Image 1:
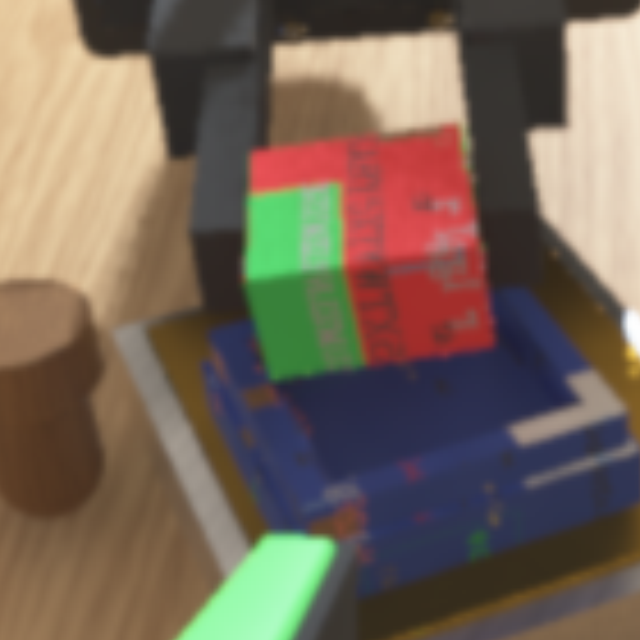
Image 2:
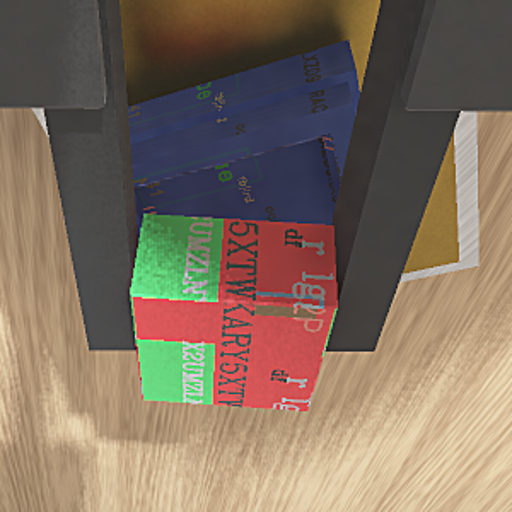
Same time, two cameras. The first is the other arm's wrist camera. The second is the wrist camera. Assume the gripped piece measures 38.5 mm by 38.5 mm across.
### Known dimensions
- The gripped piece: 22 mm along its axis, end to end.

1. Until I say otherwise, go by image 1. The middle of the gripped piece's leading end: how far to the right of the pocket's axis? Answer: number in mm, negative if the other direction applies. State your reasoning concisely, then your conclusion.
Leading end at (379, 295), pocket at (409, 369)
Gap along the axis ≈ 15.1 mm
Pushed straight in, it lands at (387, 363)
Its miss has a component of 20.7 px left
Scale that way ≈ 5.47 px/mm
Offset = 20.7 / 5.47 = 3.8 mm
Answer: -3.8
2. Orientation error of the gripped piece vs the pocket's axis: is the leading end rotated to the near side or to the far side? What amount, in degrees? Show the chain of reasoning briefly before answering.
Leading end at (379, 295)
20 mm back along its center line: (359, 205)
If it were straight, that would be at (367, 199)
The difference has a component of 3.9 px to the near side
At about 2.98 px/mm, that's 3.9 / 2.98 = 1.3 mm
Its back end leans asin(1.3 / 20) = 4° that way, so its leading end points to the far side
Answer: 4 degrees to the far side
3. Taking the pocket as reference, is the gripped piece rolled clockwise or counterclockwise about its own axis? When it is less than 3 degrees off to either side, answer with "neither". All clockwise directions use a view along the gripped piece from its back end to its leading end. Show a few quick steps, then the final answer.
Across its leading end, its midline runs from (275, 311) to (483, 280)
Matched to the pocket, that would run from (280, 331) to (475, 260)
So it's rolled about 19° clockwise
Answer: Clockwise
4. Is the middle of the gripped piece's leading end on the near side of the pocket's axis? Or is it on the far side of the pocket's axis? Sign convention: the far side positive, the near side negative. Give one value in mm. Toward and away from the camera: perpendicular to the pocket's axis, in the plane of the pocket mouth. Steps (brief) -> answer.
Image 1: leading end at (379, 295), pocket at (409, 369)
Image 2: leading end at (233, 280), pocket at (247, 243)
Let g be the gap along the axis, d the offset away from image 1's camera, and s the offset to the right in image 1
s ≈ -3.8 mm
In image 1 it looks 13.8 mm out along the axis: 0.81 g + 0.59 d = 13.8
In image 2 it looks 8.0 mm out along the axis: 0.68 g - 0.73 d + 0.05 s = 8.0
Solving: g = 15.0 mm, d = 2.8 mm
Answer: 2.8
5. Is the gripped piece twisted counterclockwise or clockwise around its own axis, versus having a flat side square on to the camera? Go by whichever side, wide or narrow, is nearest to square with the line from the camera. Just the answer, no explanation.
Clockwise
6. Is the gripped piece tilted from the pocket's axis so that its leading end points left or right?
Right
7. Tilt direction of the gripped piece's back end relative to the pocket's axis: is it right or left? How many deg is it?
4 degrees left
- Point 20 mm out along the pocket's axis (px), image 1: (398, 278)
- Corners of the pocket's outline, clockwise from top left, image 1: (254, 340), (475, 276), (573, 401), (332, 477)
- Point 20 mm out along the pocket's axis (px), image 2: (250, 304)
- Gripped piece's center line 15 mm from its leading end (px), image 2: (230, 333)
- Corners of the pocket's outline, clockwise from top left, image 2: (124, 195), (323, 141), (354, 285), (189, 321)
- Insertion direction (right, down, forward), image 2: [0.01, -0.79, 0.62]
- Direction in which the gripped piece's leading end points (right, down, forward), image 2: [0.08, -0.82, 0.56]
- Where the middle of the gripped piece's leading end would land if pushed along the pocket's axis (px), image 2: (231, 235)
